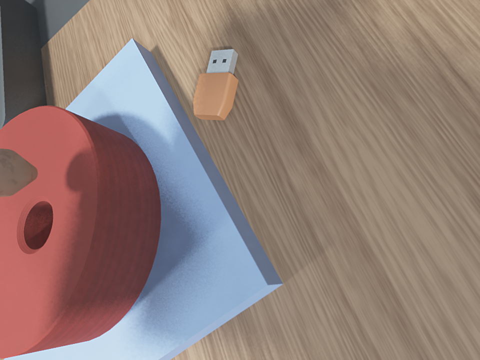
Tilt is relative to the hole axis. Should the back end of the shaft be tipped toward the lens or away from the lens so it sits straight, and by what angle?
Away from the lens, 11°
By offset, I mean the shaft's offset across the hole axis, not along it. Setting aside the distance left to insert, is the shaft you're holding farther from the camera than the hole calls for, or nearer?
Nearer
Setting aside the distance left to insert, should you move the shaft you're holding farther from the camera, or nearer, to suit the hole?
Farther
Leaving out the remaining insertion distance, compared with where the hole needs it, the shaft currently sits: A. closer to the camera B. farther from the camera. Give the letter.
A
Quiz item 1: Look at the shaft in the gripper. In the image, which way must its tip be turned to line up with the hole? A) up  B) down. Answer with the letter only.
B
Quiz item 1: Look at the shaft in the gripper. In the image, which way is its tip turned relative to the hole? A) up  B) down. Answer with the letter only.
A
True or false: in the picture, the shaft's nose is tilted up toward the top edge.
True
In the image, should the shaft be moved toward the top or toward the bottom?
Bottom
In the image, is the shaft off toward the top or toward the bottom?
Top
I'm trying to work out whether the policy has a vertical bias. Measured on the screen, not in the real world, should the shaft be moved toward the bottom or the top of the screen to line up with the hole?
Bottom
